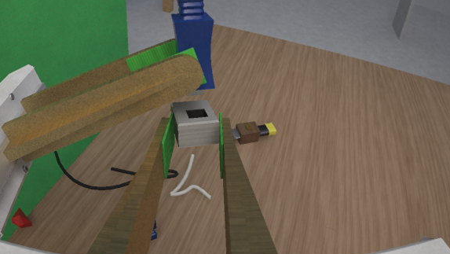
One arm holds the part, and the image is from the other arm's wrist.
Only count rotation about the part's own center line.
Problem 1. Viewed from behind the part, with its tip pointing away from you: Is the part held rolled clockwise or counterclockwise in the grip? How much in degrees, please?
0°

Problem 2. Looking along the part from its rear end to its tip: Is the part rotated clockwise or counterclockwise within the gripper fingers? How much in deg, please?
0°

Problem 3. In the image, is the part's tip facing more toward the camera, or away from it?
away
